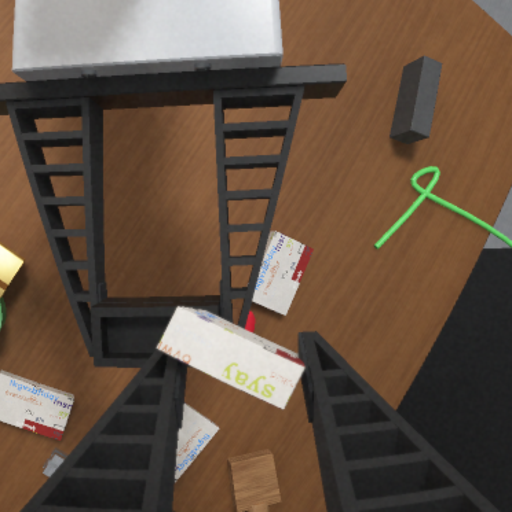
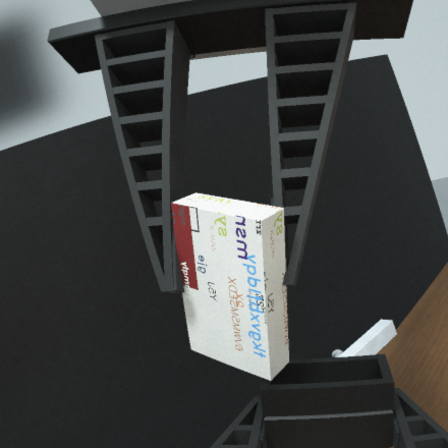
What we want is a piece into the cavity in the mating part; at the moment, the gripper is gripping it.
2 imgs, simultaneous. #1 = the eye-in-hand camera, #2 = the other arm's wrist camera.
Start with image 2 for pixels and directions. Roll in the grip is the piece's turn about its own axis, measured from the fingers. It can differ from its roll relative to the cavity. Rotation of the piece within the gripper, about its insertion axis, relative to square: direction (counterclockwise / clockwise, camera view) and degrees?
clockwise, 29°
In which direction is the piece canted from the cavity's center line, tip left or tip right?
left
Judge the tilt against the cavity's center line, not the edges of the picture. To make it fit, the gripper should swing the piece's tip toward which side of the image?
Right
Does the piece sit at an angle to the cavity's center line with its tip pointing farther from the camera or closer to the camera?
farther
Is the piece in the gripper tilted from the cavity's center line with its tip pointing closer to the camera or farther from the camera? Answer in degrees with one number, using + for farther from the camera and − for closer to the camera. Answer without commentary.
+11
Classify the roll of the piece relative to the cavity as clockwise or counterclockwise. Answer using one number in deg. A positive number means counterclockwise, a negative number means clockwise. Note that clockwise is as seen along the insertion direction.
-28
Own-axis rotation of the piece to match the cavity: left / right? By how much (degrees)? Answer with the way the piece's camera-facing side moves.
right, 28°
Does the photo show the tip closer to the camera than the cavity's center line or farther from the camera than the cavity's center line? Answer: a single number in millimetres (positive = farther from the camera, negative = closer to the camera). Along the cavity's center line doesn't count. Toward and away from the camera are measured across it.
+5.6
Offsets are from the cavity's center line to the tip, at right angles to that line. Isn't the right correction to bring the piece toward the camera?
Yes
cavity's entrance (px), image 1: [154, 337]
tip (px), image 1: [244, 348]
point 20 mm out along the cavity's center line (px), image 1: [143, 352]
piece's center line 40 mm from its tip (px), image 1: [232, 356]
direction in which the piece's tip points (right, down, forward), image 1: [0.10, 0.34, 0.94]
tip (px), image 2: [238, 356]
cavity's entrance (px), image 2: [326, 371]
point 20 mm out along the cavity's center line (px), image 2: [322, 308]
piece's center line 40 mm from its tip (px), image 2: [226, 230]
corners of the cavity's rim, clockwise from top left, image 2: [273, 364], [377, 358], [383, 378], [270, 384]
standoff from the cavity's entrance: 4.6 mm
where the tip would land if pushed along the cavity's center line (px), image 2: [240, 369]
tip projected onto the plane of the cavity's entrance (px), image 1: [244, 345]
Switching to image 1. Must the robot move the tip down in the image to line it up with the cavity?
no
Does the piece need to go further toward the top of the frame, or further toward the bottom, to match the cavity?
Further toward the top
